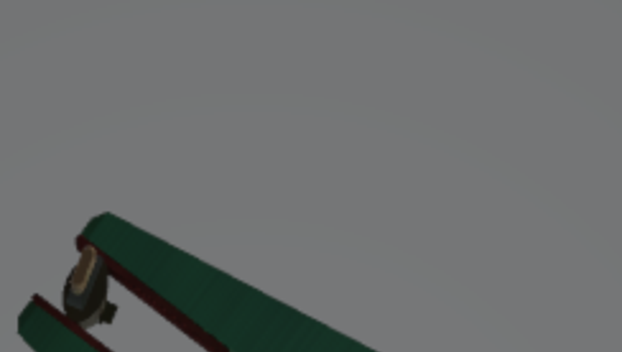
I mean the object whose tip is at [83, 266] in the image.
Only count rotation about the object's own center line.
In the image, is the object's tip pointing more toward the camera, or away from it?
toward

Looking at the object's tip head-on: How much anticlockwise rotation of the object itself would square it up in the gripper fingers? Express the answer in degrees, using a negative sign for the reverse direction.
-15
